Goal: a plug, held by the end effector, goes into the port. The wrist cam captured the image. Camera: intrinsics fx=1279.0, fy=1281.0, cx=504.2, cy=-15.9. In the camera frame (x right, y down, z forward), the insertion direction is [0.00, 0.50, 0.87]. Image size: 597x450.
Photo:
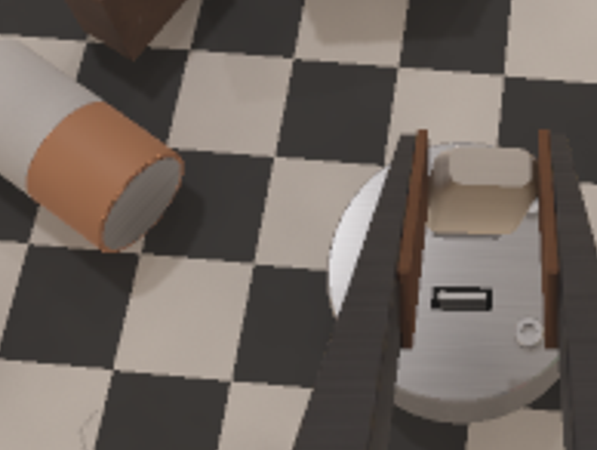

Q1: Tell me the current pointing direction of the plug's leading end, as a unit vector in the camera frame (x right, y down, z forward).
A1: [-0.12, 0.38, 0.92]
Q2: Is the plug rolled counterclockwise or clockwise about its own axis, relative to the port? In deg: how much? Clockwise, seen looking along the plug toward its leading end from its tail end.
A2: Counterclockwise, 2°
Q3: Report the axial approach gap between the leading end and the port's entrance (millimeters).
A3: 42.1 mm
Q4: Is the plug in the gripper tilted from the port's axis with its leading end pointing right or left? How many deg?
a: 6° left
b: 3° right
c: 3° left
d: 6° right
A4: a
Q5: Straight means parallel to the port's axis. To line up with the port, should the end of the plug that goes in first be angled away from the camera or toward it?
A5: toward
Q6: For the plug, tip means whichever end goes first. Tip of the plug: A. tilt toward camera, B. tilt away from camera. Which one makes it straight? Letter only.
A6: A
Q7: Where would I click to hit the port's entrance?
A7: (462, 298)
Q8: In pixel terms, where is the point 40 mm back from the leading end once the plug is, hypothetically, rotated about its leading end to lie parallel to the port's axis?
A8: (458, 136)
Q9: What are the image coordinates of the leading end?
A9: (465, 226)
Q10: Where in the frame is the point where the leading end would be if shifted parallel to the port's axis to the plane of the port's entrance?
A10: (470, 295)
